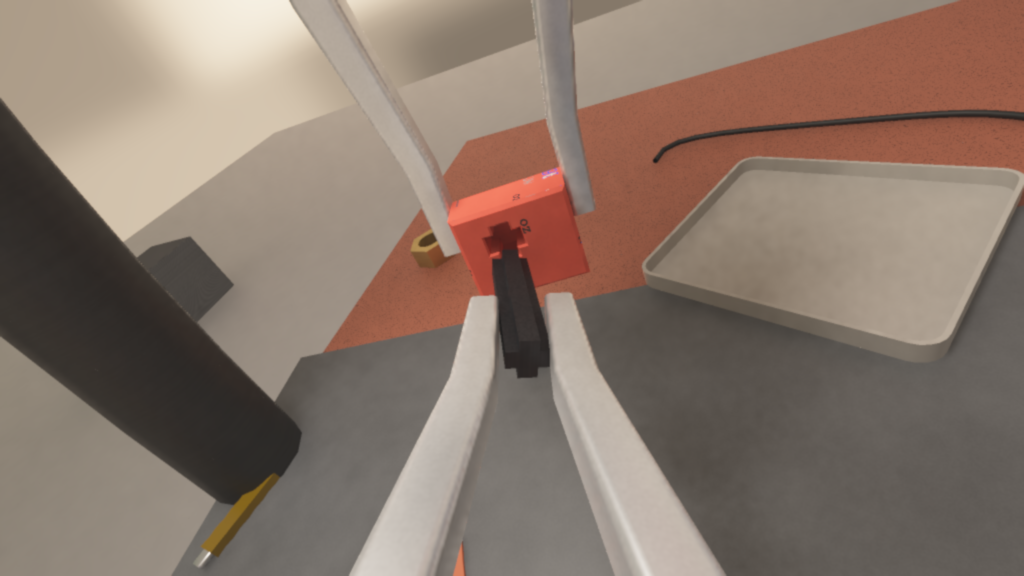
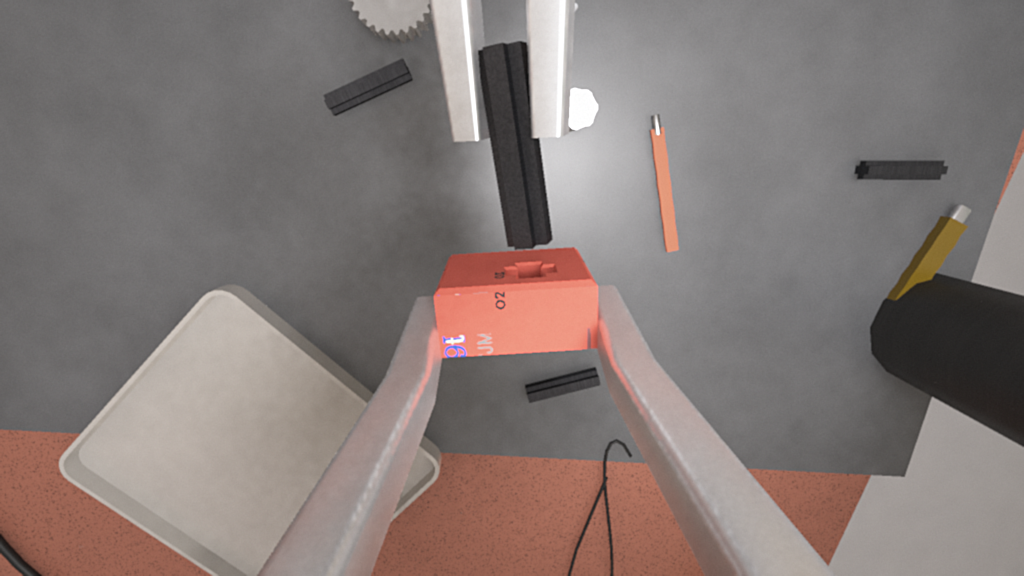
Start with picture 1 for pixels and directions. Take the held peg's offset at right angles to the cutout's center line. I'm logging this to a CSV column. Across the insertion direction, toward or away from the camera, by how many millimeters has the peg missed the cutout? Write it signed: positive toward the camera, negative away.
-5.1

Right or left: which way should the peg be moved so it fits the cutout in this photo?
left

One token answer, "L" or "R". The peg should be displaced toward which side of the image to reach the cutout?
L

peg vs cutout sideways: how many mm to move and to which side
1.2 mm, left

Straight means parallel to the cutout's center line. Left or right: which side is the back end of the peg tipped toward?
Right

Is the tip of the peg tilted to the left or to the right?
The tip is tilted to the left.

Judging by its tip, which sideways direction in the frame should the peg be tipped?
Right

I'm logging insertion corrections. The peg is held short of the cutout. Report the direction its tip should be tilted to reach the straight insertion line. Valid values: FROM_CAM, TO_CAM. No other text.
TO_CAM

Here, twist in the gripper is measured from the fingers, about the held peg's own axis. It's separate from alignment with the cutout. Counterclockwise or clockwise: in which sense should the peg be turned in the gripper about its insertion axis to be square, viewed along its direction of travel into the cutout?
Counterclockwise

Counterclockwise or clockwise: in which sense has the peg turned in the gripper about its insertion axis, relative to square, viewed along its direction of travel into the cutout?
Clockwise

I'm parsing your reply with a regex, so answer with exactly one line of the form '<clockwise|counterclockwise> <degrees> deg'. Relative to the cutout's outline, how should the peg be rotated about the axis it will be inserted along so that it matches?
counterclockwise 21 deg

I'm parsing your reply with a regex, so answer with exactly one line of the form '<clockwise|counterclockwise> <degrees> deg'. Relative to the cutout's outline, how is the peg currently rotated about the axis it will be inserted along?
clockwise 21 deg
